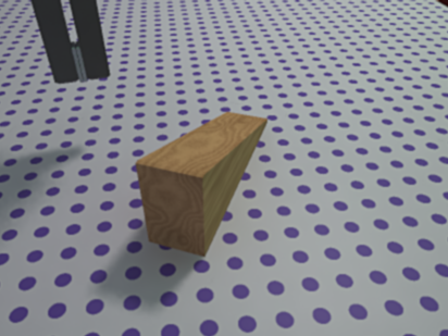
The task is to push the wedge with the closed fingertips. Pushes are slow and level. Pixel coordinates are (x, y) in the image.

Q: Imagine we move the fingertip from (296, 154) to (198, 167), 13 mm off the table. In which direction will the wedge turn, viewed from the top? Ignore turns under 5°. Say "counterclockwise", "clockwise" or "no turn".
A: counterclockwise
